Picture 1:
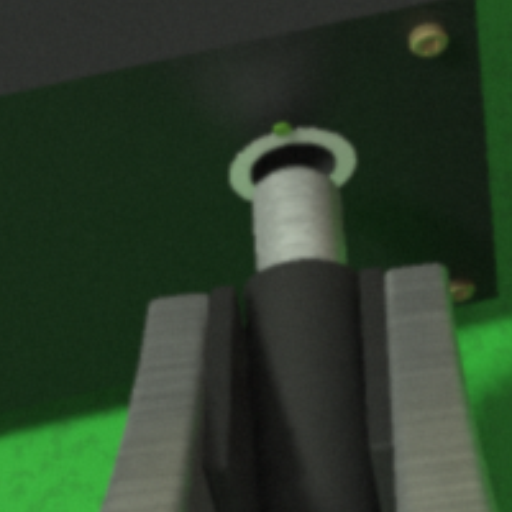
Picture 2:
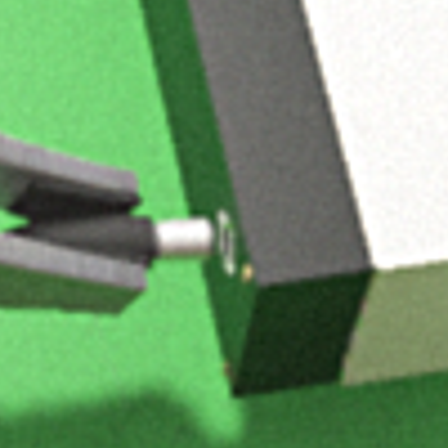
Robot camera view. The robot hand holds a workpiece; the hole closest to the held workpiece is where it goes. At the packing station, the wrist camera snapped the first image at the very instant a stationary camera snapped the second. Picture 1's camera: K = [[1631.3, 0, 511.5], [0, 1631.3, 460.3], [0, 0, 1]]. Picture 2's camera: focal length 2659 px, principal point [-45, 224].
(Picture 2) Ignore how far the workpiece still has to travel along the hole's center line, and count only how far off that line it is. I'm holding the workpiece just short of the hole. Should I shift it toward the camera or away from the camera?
I should shift it away from the camera.
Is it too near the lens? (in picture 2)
Yes
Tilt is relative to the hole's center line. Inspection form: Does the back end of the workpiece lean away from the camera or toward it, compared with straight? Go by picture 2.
The back end leans 2° away from the camera.
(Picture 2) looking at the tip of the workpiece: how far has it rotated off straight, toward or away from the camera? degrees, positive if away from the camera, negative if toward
-2°
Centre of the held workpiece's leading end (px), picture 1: [295, 184]
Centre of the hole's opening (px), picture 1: [293, 168]
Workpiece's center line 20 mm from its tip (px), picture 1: [308, 338]
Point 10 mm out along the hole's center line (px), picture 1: [309, 240]
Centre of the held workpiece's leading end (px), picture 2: [211, 239]
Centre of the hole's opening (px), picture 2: [226, 242]
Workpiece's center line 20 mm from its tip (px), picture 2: [127, 243]
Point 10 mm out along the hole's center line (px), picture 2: [185, 248]
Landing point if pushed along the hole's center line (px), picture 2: [227, 237]
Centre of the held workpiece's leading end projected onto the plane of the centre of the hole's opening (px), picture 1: [289, 157]
